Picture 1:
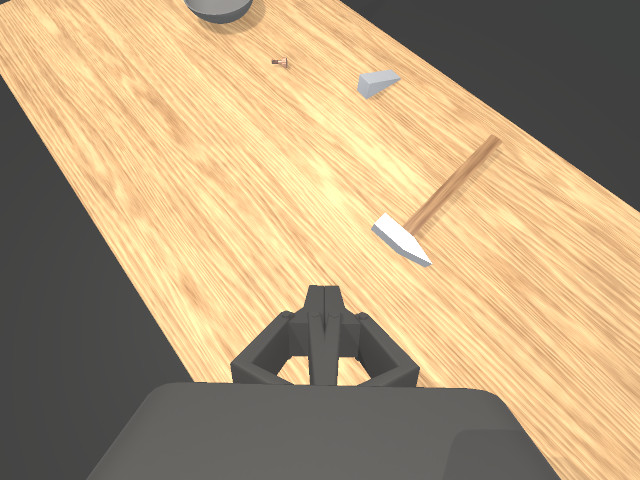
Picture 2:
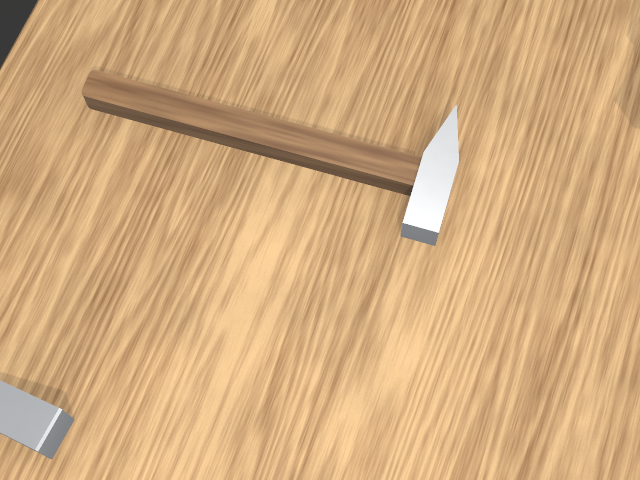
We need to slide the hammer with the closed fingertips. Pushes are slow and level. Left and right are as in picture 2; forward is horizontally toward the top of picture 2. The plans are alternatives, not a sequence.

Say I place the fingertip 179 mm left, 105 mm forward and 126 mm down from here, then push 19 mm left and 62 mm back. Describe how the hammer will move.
It slides, and turns counterclockwise by about 35° (seen from above).

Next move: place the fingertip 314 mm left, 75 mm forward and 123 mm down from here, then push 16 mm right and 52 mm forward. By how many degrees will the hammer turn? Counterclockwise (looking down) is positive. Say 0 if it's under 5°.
-16

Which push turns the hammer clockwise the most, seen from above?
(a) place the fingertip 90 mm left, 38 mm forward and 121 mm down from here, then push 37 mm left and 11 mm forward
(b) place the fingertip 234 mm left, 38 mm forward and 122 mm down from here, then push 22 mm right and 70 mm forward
(b)
